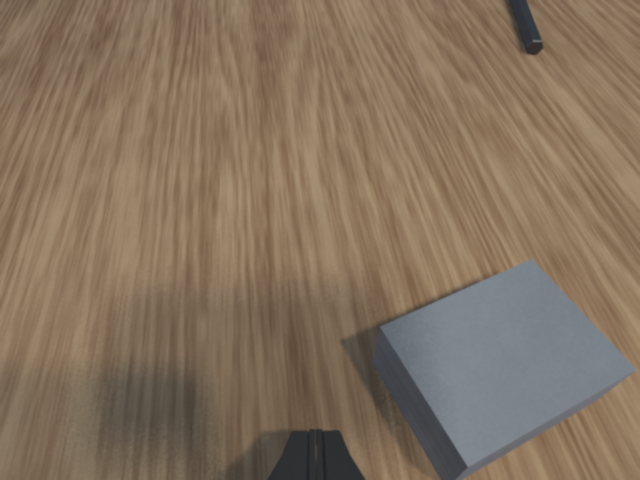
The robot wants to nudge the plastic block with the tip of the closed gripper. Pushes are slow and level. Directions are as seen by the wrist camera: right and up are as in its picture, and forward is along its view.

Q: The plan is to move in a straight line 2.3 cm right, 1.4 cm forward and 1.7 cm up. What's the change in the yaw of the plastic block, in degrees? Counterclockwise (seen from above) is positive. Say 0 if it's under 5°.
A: -9
